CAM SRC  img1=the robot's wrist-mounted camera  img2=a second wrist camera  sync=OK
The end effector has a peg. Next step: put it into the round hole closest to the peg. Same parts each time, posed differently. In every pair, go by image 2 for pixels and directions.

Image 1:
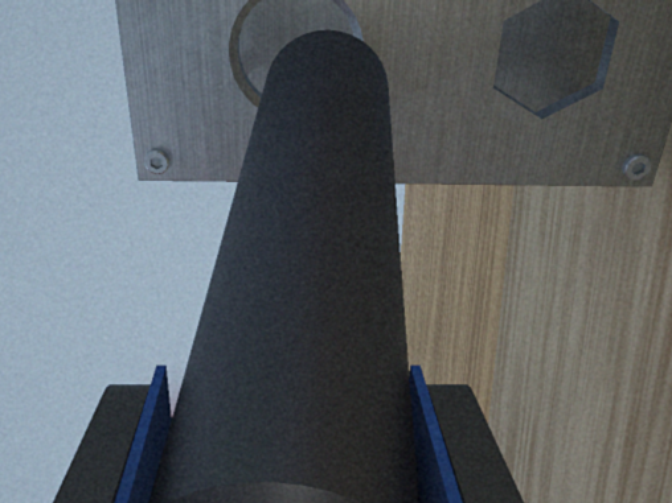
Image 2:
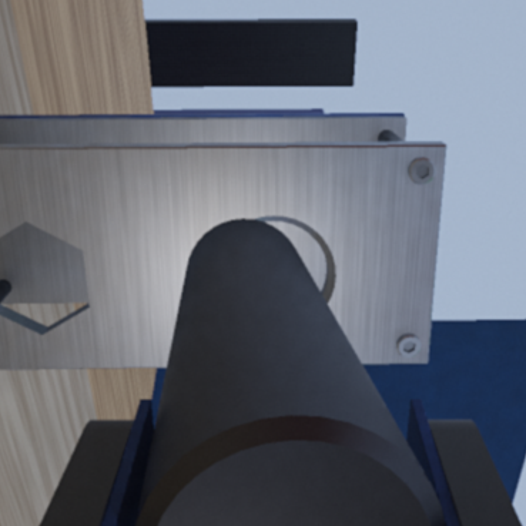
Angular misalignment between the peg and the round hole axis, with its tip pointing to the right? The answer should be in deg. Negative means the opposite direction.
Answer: -3
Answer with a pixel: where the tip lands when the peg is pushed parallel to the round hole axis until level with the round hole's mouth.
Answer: (244, 259)

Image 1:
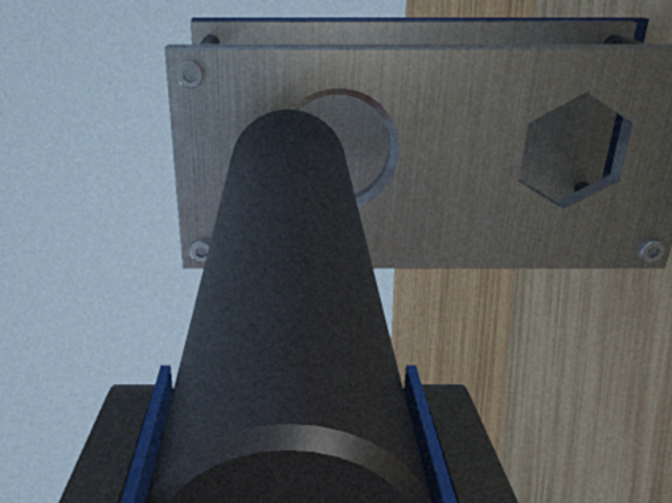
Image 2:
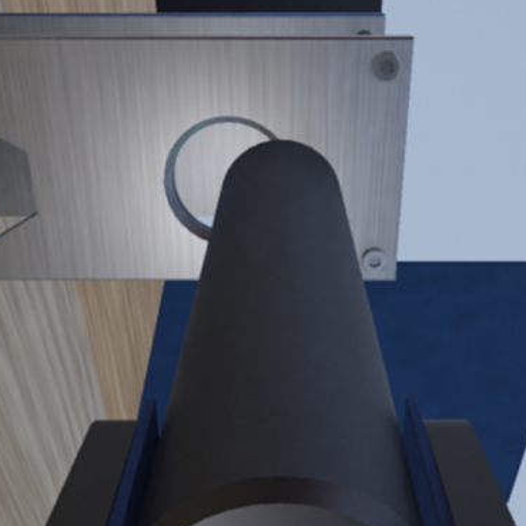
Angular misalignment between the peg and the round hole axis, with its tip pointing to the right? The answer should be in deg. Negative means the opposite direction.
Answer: 0
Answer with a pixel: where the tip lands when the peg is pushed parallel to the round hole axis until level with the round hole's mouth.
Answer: (280, 184)

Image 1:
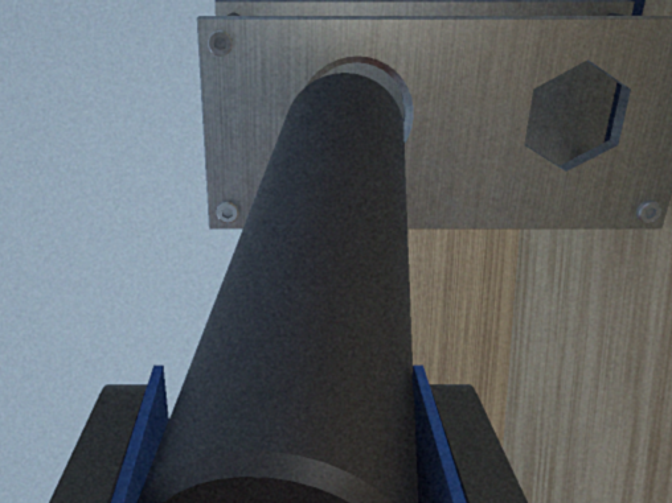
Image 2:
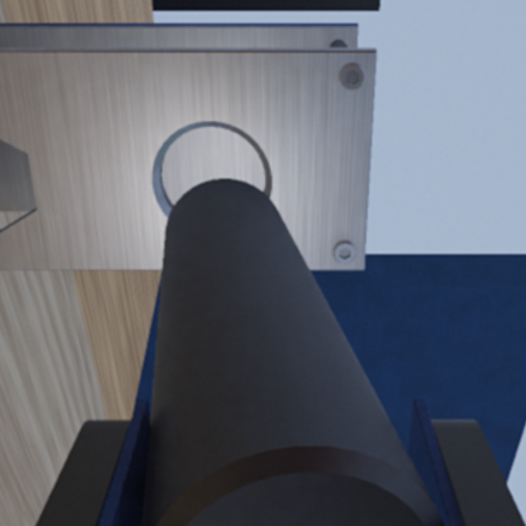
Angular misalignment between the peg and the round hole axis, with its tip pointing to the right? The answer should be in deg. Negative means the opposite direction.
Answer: -5
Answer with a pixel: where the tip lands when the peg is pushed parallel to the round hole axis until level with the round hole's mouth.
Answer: (232, 196)

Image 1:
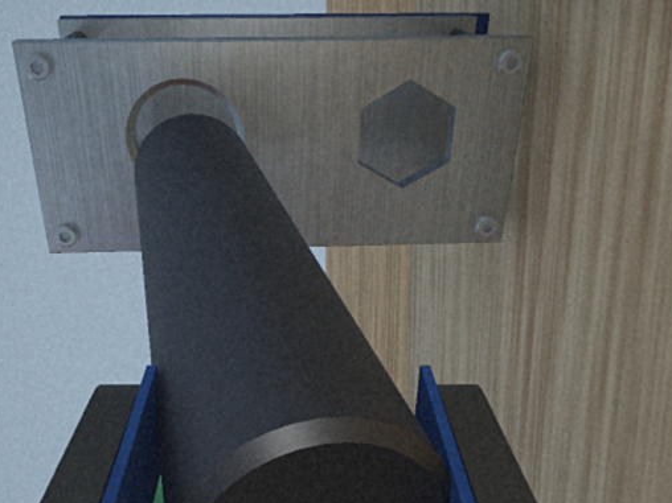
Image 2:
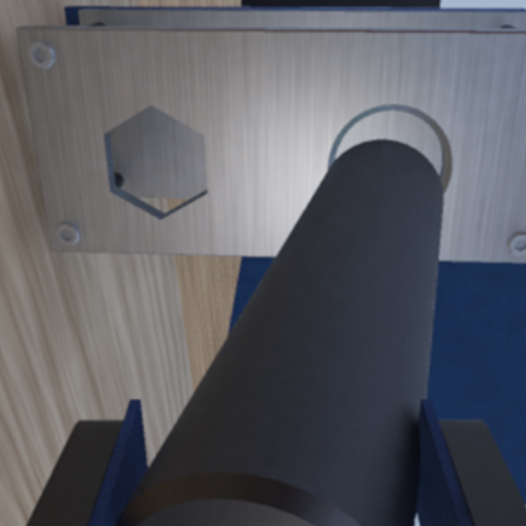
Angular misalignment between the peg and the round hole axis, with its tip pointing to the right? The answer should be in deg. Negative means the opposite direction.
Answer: 8
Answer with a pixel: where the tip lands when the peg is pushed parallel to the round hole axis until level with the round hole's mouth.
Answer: (375, 166)
